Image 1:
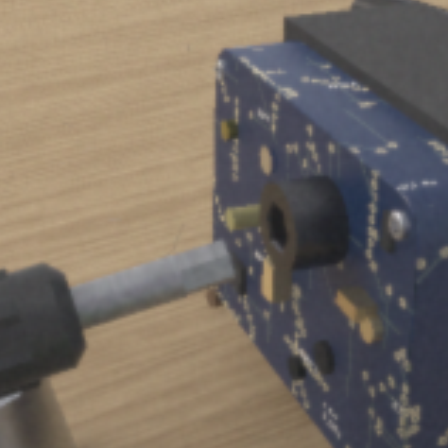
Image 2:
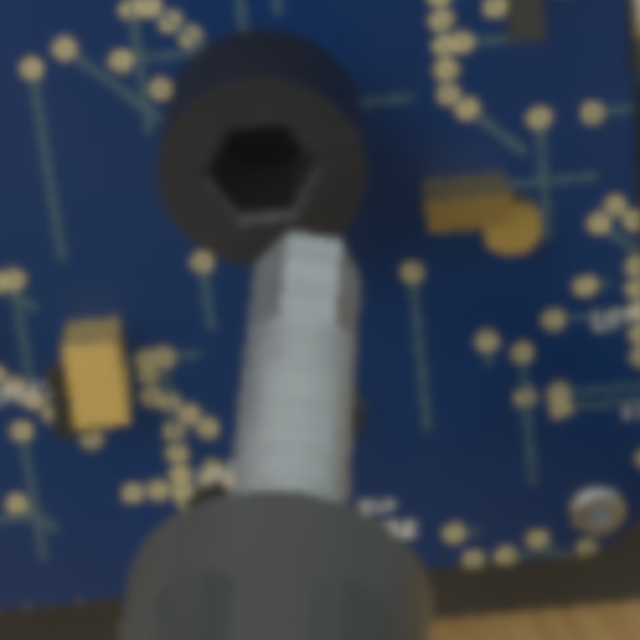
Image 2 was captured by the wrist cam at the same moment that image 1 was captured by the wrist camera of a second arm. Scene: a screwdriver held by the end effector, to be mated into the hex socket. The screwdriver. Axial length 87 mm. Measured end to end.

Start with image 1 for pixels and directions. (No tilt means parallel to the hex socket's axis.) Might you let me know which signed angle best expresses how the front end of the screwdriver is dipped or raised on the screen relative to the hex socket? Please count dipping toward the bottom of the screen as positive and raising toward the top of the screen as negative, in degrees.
-9°
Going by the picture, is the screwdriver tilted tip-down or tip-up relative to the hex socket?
tip-up
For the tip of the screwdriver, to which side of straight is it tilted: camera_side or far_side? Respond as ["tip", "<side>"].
["tip", "camera_side"]
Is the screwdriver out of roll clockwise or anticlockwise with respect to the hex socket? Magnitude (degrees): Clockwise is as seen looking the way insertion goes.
clockwise, 15°
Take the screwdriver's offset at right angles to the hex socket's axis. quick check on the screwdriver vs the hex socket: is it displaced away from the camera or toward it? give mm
toward the camera, 1.3 mm
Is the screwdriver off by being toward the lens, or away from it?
Toward the lens, 1.3 mm.
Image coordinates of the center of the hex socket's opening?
(277, 227)
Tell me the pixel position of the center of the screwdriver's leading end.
(229, 259)
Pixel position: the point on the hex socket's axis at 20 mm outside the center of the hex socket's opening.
(178, 242)
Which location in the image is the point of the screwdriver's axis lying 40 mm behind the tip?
(24, 325)
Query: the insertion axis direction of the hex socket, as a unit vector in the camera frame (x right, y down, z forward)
[0.96, -0.11, 0.26]
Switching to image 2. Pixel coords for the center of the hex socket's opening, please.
(261, 173)
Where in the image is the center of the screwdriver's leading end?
(308, 266)
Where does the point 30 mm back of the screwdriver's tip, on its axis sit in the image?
(282, 559)
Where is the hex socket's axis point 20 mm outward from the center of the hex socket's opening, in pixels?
(258, 288)
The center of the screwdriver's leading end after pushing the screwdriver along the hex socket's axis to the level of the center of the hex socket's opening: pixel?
(306, 205)
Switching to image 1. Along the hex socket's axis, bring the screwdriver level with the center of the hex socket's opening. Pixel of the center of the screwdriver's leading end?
(283, 250)
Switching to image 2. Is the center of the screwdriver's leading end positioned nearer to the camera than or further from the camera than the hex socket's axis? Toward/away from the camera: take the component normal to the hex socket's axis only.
further
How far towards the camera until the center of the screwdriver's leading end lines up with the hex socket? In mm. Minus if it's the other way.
2.9
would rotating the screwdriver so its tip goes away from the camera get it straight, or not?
yes
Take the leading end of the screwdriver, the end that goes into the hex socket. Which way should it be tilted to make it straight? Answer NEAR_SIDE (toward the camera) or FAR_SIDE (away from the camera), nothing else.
FAR_SIDE
